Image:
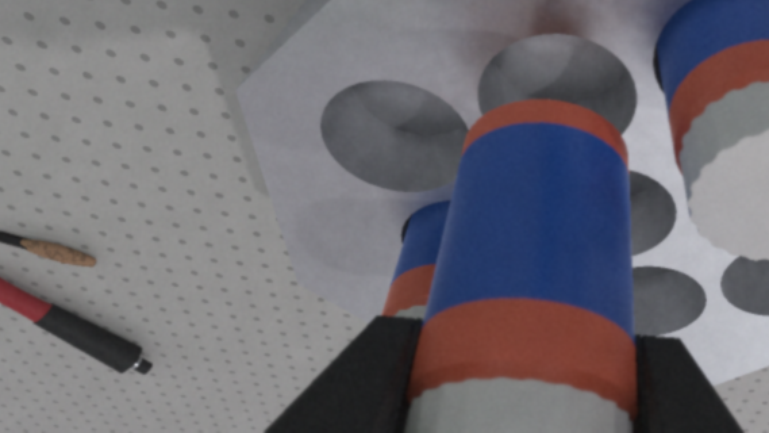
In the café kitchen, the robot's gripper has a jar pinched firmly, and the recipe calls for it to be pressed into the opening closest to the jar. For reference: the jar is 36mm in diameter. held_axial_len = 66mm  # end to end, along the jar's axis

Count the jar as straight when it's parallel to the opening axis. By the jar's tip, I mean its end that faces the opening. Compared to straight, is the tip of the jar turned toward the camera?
Yes
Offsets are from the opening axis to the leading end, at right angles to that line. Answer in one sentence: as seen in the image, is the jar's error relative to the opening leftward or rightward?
Its error is leftward.
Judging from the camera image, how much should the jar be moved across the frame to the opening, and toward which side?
1.6 mm toward the right
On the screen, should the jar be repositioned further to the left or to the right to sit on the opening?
It should be repositioned further to the right.
